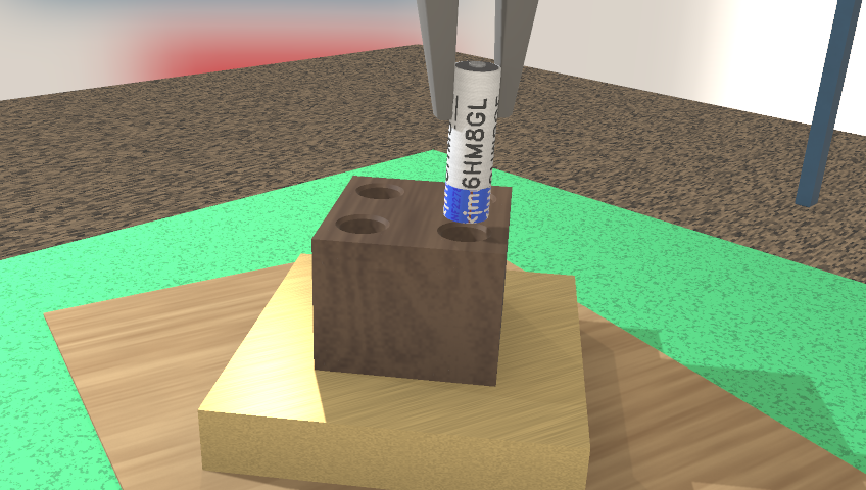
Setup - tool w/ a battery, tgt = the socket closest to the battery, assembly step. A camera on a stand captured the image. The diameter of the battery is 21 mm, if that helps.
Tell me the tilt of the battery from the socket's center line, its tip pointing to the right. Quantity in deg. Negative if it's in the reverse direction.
-1
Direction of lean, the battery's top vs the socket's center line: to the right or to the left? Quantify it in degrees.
1° right
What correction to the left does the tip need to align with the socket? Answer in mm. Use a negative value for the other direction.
+0.3
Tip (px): (465, 215)
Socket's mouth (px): (464, 231)
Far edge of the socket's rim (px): (464, 223)
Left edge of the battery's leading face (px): (443, 213)
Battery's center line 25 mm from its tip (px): (469, 164)
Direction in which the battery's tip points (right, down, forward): [-0.05, 0.91, 0.42]
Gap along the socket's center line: 8.3 mm
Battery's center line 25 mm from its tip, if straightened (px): (468, 163)
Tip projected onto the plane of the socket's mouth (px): (465, 231)
